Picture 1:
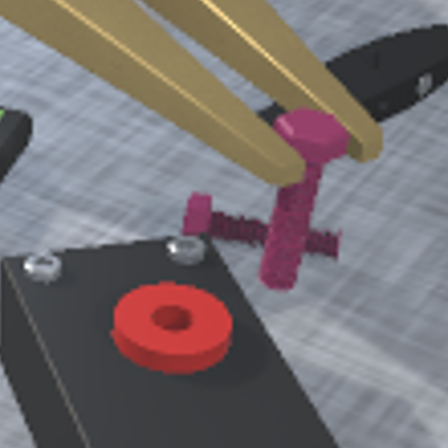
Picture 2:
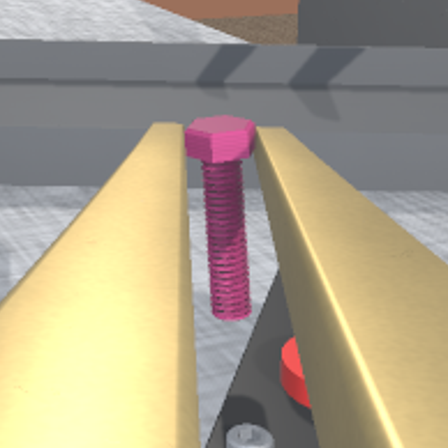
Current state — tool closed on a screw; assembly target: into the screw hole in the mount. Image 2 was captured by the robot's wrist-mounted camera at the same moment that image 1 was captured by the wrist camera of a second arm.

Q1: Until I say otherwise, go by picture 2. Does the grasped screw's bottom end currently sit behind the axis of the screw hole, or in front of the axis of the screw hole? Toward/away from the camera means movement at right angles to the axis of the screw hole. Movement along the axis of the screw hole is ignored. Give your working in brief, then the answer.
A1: Picture 2: tip at (231, 312), screw hole at (345, 359)
Picture 1: tip at (276, 280), screw hole at (173, 318)
Let g be the gap along the axis, d the offset away from picture 2's camera, and s the offset to the right in picture 2
s ≈ -16.2 mm
In picture 2 it looks 4.3 mm out along the axis: 0.9 g + 0.44 d + 0.02 s = 4.3
In picture 1 it looks 7.4 mm out along the axis: 0.8 g - 0.51 d - 0.3 s = 7.4
Solving: g = 4.3 mm, d = 1.7 mm
Answer: Behind
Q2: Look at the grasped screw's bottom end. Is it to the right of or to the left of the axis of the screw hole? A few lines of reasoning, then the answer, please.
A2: Tip at (231, 312), screw hole at (345, 359)
Gap along the axis ≈ 4.3 mm
Pushed straight in, it lands at (230, 341)
Its miss has a component of 115.4 px to the left
Scale that way ≈ 7.11 px/mm
Offset = 115.4 / 7.11 = 16.2 mm
Answer: Left
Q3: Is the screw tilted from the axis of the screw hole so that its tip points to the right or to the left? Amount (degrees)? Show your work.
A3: Tip at (231, 312)
20 mm back along its center line: (222, 176)
If it were straight, that would be at (235, 176)
The difference has a component of 13.4 px to the left
At about 6.97 px/mm, that's 13.4 / 6.97 = 1.9 mm
Its top leans asin(1.9 / 20) = 5° that way, so its tip points to the right
Answer: Right, 5°
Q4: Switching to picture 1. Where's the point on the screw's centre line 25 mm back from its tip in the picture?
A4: (310, 138)
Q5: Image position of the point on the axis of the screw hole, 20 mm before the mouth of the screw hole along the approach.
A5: (185, 208)
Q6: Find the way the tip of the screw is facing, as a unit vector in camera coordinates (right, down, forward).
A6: [-0.11, 0.85, 0.52]
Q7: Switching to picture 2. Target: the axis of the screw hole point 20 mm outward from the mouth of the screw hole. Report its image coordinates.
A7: (350, 219)
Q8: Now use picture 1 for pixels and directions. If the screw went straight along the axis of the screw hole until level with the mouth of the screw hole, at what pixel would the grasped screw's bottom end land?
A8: (272, 303)
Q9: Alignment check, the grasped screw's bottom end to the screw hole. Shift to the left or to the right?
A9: Left
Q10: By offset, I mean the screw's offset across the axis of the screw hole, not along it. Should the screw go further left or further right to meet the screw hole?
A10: left
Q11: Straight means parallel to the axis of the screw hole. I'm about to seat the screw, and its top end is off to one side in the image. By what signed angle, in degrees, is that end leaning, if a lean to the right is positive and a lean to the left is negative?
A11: 4°
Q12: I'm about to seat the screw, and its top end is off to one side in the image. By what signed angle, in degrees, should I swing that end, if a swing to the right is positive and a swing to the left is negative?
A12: -4°
